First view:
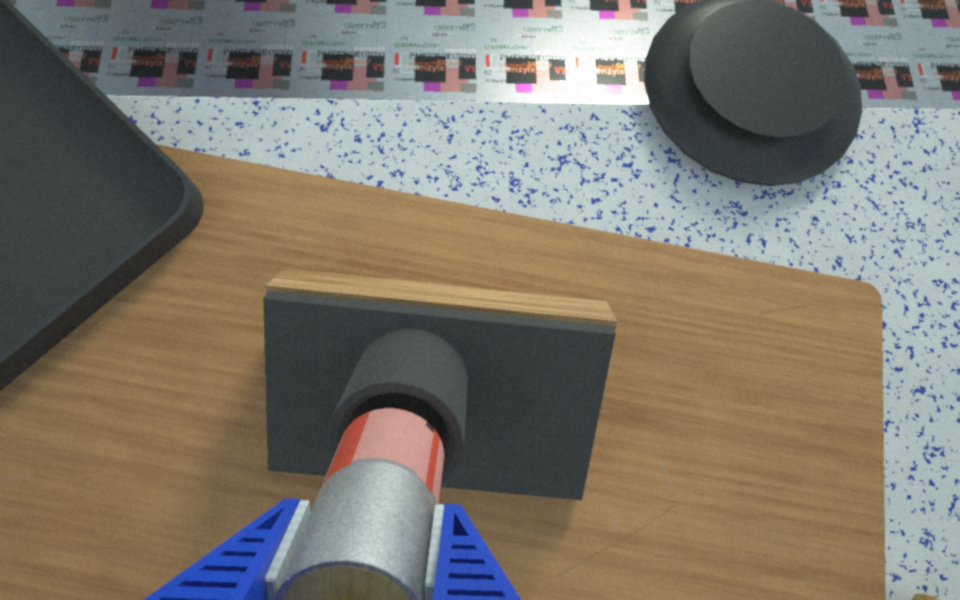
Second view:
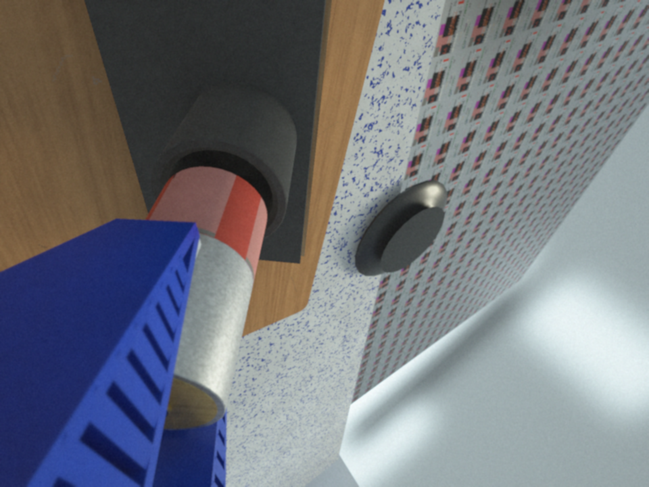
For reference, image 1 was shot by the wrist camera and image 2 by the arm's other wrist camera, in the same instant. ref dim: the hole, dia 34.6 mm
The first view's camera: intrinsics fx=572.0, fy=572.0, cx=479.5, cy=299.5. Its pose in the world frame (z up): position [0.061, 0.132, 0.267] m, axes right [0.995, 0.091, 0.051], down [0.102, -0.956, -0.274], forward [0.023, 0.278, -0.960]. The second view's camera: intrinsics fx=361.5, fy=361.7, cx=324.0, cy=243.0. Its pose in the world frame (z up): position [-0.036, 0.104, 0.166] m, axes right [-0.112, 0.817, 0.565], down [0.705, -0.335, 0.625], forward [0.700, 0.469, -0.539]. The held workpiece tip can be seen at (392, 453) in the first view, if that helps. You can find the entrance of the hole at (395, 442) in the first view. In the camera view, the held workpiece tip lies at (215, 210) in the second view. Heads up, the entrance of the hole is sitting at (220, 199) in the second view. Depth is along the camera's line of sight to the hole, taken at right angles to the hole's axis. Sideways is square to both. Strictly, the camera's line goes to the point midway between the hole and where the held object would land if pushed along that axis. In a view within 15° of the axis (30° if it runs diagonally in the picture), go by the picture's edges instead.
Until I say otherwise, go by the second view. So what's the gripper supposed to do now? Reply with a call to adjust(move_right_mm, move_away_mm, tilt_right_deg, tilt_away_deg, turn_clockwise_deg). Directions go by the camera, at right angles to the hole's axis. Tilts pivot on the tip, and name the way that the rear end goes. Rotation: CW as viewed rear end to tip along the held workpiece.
adjust(0.1, 0.2, 0, 0, 0)
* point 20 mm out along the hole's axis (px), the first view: (385, 481)
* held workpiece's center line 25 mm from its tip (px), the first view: (378, 506)
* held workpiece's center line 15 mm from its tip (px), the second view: (203, 242)
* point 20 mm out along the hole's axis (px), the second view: (204, 241)
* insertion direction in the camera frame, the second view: [0.02, -0.70, 0.71]
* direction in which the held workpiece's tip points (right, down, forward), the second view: [0.03, -0.70, 0.71]
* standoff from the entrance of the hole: 6 mm
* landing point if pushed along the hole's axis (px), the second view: (220, 198)
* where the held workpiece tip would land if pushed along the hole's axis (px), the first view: (395, 442)
